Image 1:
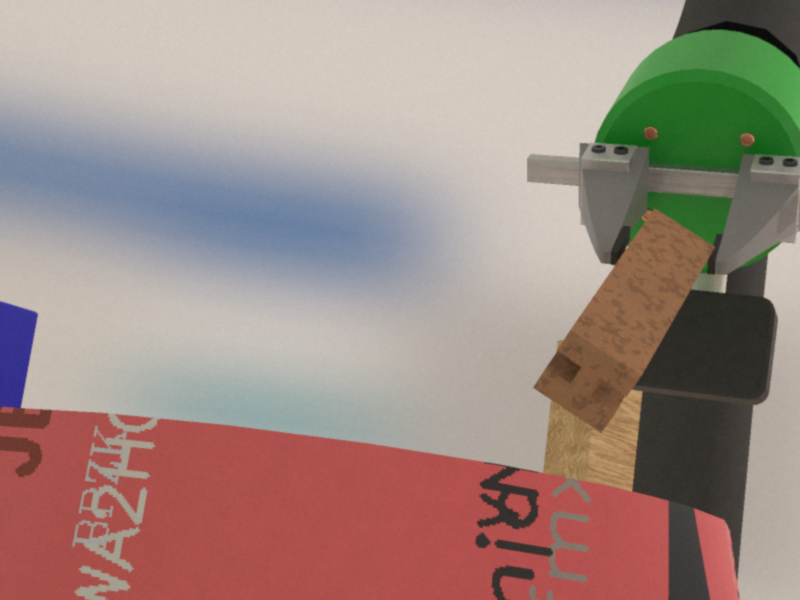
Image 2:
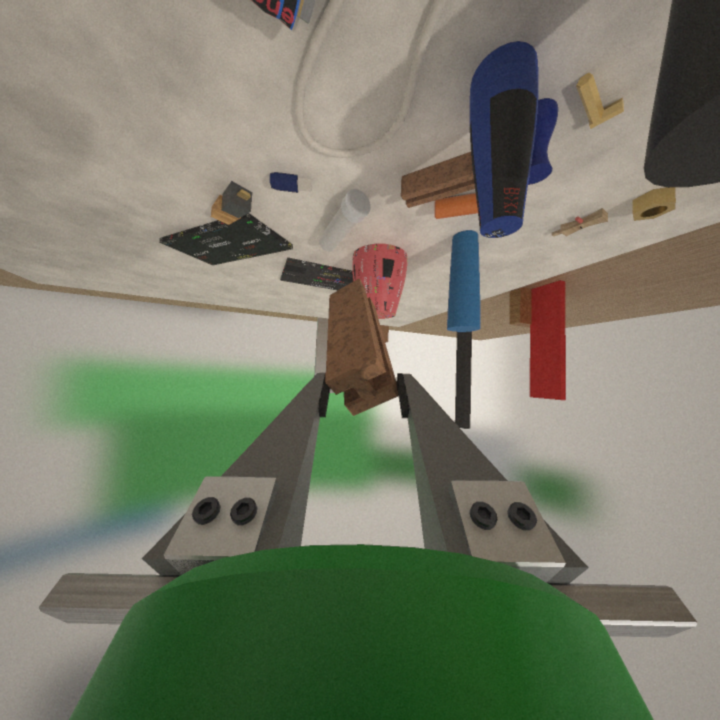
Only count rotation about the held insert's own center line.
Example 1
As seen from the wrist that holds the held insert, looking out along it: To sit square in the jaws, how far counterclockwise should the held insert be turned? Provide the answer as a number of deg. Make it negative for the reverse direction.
-28
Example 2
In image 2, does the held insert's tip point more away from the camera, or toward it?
Away
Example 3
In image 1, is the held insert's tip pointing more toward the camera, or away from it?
Toward
